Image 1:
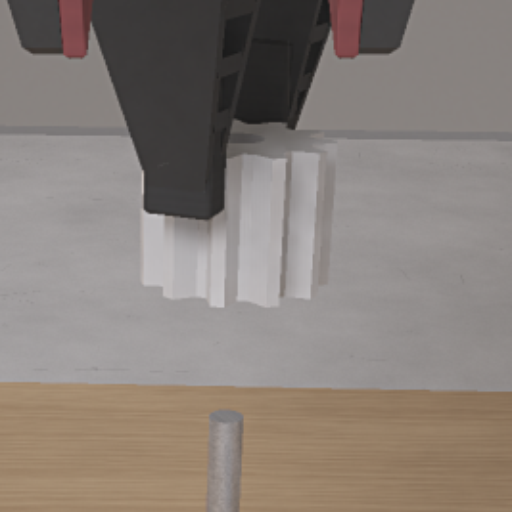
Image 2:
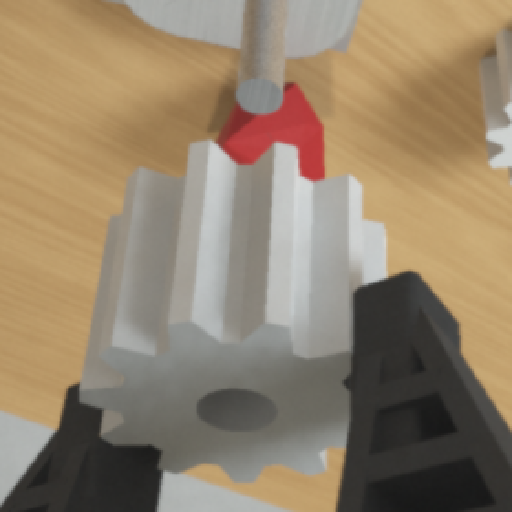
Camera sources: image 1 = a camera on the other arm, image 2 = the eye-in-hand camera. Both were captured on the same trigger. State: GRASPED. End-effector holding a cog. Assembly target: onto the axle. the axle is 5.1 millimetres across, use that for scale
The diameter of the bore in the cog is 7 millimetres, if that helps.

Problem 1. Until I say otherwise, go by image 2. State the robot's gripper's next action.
It's lined up and straight, so push it straight on.
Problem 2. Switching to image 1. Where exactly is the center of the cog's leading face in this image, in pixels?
x=234, y=279
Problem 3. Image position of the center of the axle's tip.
x=226, y=416
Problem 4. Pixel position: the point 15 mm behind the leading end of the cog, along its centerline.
x=238, y=172
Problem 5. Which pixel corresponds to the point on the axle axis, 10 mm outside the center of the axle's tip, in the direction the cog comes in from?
x=228, y=352
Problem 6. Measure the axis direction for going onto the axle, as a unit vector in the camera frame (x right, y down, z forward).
[-0.03, 0.89, 0.45]
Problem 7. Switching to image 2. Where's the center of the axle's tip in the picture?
x=259, y=96
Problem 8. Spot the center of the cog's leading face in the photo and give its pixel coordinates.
x=249, y=239
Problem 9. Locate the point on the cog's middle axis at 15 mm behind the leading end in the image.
x=240, y=366
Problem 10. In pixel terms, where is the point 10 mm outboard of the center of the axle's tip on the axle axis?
x=254, y=161
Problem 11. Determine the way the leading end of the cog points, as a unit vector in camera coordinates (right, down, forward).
[-0.02, -0.82, 0.57]
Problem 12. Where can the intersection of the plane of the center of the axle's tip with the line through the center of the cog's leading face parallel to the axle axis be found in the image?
x=260, y=92
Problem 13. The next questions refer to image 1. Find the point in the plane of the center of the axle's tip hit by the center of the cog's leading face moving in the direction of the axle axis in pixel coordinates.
x=228, y=417
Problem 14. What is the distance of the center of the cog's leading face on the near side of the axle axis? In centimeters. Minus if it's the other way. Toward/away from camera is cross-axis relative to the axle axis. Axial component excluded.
+0.05
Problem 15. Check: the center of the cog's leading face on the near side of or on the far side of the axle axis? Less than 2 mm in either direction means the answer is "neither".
neither
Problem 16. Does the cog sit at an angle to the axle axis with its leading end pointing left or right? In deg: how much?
0 deg
